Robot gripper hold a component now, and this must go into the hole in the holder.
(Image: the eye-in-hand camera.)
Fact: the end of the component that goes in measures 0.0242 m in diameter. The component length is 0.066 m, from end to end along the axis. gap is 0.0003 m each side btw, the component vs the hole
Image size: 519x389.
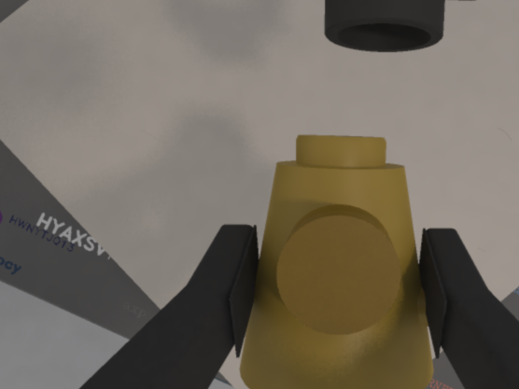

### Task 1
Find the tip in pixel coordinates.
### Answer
(341, 136)

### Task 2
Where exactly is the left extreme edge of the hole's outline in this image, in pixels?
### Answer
(336, 36)

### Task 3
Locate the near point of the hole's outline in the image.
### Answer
(385, 23)

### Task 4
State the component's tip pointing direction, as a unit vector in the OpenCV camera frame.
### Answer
[0.03, -0.96, -0.28]

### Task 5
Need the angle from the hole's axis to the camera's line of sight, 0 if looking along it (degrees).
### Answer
75.5

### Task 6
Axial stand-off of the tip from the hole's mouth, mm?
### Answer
25.3 mm

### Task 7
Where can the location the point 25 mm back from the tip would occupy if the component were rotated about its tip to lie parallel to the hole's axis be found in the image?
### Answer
(340, 229)

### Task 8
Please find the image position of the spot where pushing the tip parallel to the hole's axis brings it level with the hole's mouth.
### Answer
(343, 34)

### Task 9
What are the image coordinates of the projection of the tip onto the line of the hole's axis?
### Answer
(380, 137)

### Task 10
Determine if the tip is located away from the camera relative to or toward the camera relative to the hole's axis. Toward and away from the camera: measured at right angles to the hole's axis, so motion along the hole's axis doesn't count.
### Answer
toward

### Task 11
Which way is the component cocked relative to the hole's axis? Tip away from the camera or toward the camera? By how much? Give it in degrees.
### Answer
5.4° toward

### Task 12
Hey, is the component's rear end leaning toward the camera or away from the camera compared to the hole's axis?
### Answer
away
